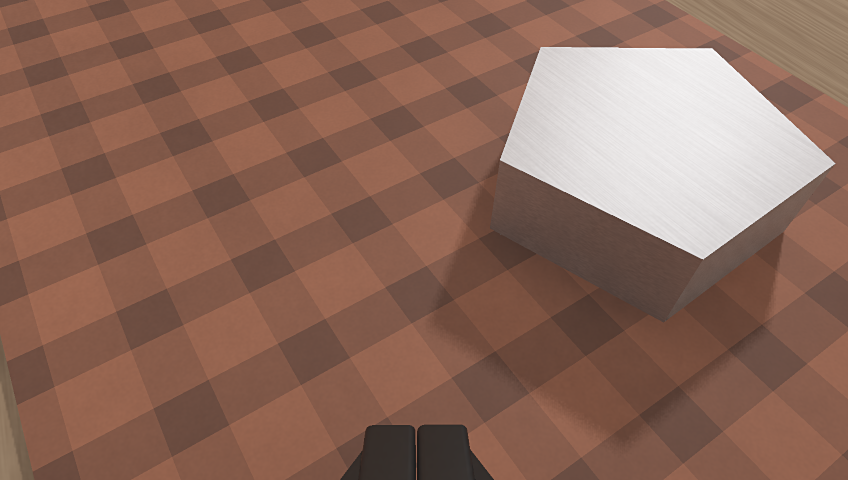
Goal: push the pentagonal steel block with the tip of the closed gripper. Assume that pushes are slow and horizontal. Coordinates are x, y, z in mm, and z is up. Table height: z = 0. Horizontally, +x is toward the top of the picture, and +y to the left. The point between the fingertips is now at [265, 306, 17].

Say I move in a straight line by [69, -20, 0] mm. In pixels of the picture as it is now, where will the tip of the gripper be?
[508, 143]

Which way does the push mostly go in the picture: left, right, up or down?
up

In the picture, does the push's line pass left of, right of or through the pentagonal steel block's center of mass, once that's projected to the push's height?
Left of it

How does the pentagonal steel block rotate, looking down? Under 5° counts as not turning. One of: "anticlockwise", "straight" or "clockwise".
clockwise

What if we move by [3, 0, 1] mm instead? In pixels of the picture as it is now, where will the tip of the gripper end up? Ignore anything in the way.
[416, 436]
